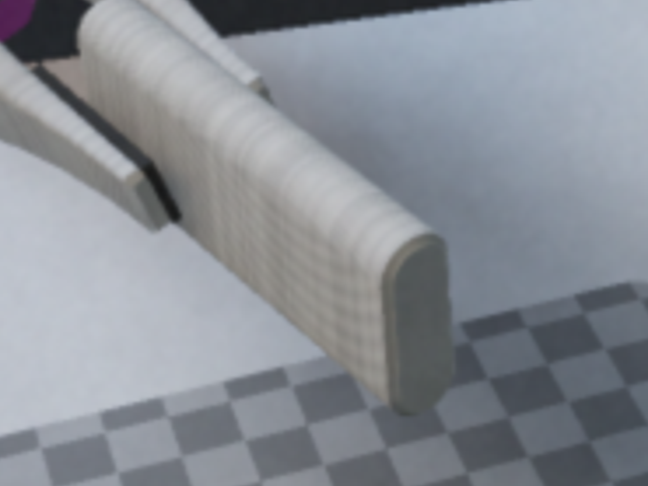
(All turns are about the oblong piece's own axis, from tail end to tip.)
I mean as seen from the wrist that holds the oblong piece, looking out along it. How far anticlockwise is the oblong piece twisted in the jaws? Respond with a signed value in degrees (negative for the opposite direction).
17

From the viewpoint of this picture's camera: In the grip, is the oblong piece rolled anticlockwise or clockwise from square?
Clockwise

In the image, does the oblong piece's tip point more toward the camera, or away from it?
Toward

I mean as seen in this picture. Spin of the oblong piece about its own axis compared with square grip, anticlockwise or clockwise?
Clockwise

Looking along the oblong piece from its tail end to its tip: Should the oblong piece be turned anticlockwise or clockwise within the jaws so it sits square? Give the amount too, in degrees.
17° clockwise
